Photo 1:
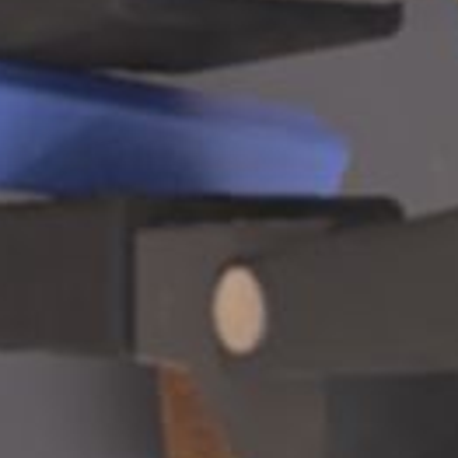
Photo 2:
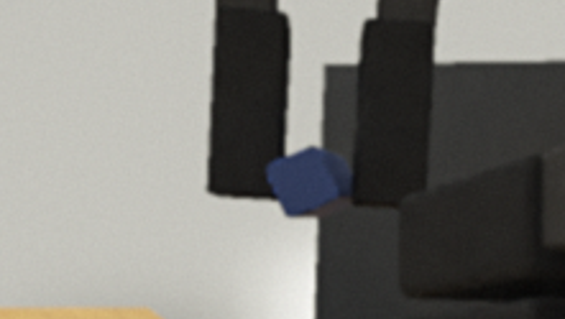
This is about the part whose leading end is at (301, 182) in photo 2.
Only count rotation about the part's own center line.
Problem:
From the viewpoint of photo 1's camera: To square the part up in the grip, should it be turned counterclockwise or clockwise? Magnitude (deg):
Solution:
counterclockwise, 27°

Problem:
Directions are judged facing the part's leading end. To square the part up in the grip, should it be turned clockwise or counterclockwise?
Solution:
clockwise

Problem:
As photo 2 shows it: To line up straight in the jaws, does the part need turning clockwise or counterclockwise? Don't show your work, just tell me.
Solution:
clockwise
